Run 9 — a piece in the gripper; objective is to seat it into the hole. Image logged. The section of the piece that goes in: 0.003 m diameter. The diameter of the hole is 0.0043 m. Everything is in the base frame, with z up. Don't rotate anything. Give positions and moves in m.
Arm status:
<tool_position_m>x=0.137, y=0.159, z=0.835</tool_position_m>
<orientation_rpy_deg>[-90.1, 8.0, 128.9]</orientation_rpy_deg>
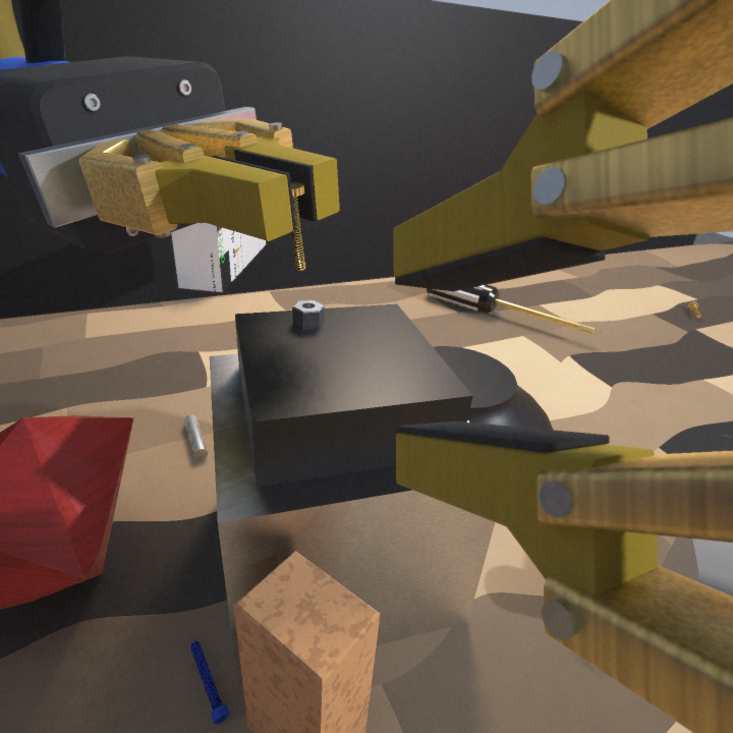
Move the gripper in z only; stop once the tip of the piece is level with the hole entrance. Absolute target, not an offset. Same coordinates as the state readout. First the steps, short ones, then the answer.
Now at x=0.137, y=0.159, z=0.835
Move by x=0.000, y=0.000, z=-0.012
x: 0.137 + 0.000 = 0.137
y: 0.159 + 0.000 = 0.159
z: 0.835 - 0.012 = 0.823
Answer: x=0.137, y=0.159, z=0.823
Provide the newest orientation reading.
[-90.1, 8.0, 128.9]
